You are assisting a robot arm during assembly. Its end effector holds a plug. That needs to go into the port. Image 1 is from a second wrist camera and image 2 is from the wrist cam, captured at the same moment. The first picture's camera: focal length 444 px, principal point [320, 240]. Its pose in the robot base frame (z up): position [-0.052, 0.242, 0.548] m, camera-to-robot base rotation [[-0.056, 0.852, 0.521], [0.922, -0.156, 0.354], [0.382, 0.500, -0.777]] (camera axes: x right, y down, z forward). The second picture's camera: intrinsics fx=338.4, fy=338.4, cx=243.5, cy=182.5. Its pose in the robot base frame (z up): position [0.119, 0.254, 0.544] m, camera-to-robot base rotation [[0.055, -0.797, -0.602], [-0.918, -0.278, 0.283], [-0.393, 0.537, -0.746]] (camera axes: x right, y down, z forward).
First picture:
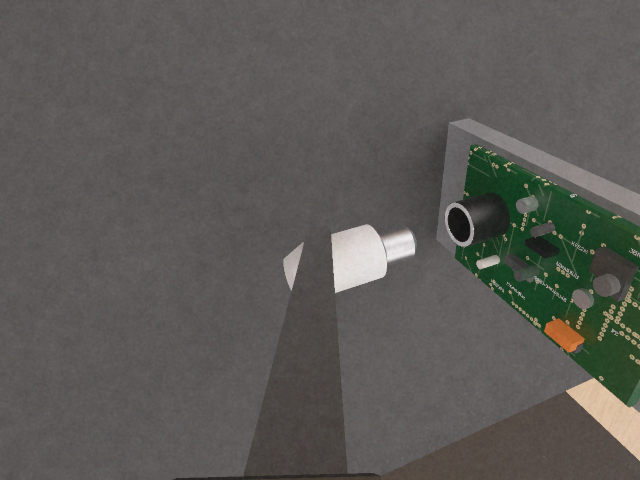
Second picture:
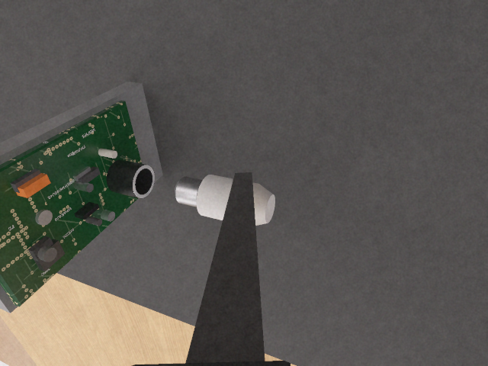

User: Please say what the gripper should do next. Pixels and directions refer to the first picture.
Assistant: It's lined up and straight, so guide it straight in.
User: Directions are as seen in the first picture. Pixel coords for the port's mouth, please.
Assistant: [458, 224]
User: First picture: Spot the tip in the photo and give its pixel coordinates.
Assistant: [409, 239]
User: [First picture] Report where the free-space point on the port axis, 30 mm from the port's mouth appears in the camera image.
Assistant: [383, 247]
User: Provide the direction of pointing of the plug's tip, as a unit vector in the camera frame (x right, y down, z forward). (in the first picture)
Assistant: [0.92, -0.26, 0.29]
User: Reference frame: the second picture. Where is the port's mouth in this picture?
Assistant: [144, 181]
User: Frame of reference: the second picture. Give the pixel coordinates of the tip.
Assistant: [179, 189]
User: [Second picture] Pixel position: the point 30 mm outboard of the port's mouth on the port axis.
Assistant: [199, 193]
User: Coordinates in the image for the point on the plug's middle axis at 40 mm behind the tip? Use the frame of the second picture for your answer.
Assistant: [263, 207]
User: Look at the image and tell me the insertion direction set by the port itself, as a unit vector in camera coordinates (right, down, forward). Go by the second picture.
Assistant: [-0.92, -0.18, 0.35]
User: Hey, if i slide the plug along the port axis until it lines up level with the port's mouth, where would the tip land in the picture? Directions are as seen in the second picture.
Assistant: [143, 181]
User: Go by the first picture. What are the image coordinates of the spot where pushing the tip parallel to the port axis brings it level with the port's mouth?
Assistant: [458, 225]
